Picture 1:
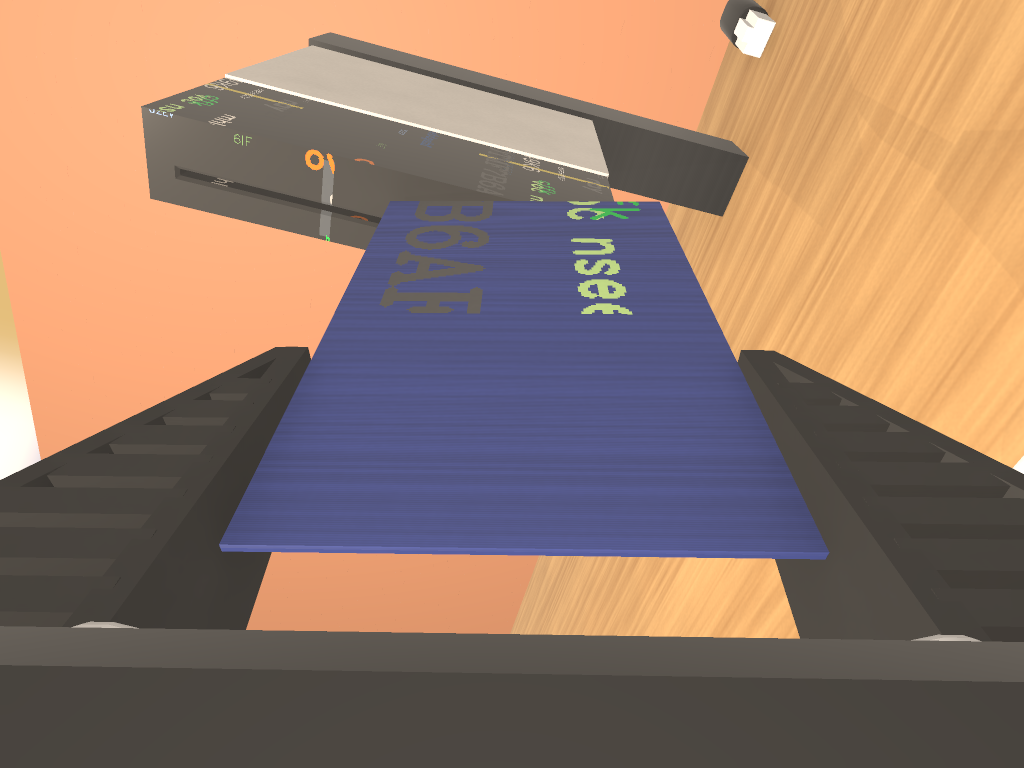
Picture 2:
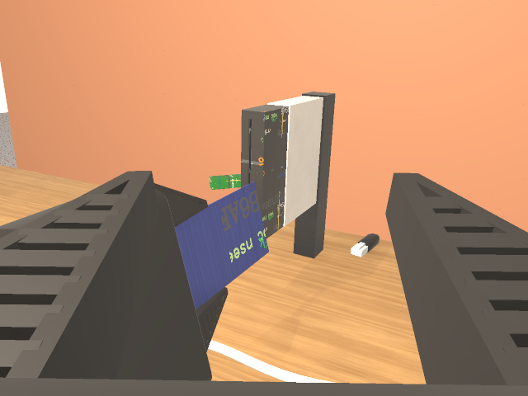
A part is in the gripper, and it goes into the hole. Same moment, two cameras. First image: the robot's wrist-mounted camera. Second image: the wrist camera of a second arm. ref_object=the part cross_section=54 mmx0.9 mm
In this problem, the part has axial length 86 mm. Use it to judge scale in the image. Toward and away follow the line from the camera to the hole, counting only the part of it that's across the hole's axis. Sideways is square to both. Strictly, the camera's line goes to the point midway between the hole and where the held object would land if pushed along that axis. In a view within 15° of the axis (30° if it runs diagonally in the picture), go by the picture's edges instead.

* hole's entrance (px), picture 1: (313, 205)
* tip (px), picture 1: (524, 203)
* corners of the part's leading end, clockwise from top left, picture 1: (397, 200), (652, 201), (651, 205), (397, 204)
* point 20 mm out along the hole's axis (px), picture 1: (278, 241)
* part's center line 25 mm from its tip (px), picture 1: (523, 256)
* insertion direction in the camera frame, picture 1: [0.04, -0.56, 0.83]
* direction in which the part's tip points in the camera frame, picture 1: [0.02, -0.60, 0.80]
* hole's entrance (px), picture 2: (249, 158)
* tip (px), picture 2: (261, 217)
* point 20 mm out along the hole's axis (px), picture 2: (234, 164)
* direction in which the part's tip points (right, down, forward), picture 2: [0.51, -0.30, 0.80]
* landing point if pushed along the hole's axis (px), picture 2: (262, 216)
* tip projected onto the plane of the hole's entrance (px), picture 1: (524, 201)

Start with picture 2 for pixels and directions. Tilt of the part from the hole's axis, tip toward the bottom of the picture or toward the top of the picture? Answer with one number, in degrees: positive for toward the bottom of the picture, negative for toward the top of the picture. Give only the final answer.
0

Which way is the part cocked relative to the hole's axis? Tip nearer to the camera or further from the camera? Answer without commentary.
nearer

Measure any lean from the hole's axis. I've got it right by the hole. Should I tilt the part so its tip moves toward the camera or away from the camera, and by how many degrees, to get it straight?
Tip away from the camera, 3°

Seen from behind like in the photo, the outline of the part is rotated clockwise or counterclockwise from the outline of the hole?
counterclockwise

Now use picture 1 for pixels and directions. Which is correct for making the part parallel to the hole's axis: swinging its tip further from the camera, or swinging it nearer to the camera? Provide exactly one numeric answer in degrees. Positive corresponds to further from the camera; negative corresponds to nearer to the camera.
1

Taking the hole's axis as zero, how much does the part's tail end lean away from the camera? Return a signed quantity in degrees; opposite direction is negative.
1
